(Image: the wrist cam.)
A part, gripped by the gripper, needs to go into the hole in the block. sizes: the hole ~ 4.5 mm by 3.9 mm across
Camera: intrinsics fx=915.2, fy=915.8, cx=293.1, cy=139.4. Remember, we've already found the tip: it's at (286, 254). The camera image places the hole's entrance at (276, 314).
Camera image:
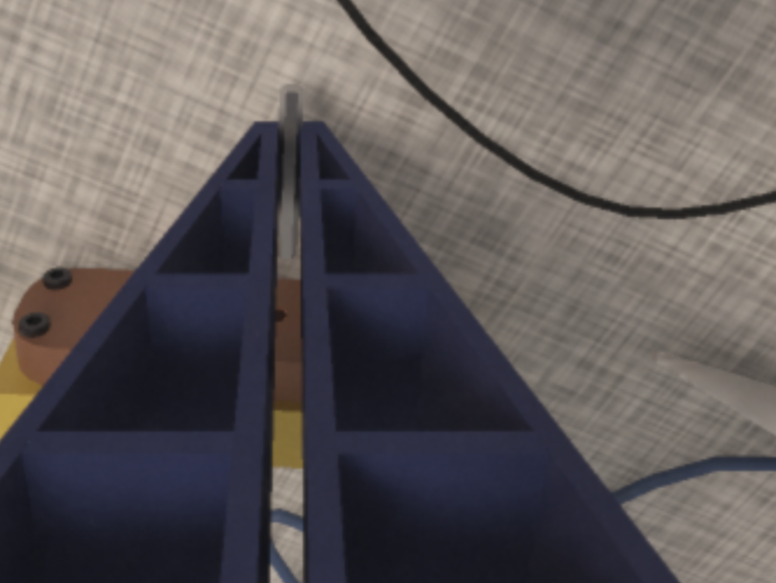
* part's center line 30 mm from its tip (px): (291, 108)
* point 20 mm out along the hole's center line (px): (278, 228)
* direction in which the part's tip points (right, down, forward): [-0.03, 0.89, 0.45]
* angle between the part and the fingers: 90 degrees
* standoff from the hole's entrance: 16.4 mm
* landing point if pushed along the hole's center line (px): (284, 324)
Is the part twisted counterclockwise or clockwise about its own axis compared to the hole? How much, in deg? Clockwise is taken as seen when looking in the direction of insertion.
Can't tell exactly from this view: somewhere between 9 degrees clockwise and 33 degrees counterclockwise. A closer look or another angle would help.
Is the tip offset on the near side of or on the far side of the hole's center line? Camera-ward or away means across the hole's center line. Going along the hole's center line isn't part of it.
near side
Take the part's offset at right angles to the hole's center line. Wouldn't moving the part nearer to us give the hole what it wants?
No
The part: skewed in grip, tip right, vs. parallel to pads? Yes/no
no
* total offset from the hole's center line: 3.5 mm
